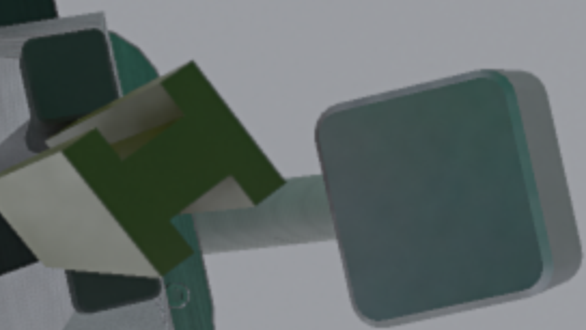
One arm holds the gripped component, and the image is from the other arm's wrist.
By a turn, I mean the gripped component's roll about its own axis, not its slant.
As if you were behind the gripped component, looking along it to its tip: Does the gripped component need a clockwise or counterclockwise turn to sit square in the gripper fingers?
Counterclockwise
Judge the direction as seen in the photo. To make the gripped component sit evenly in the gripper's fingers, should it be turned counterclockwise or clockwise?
Clockwise
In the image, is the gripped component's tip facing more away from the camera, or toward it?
Toward
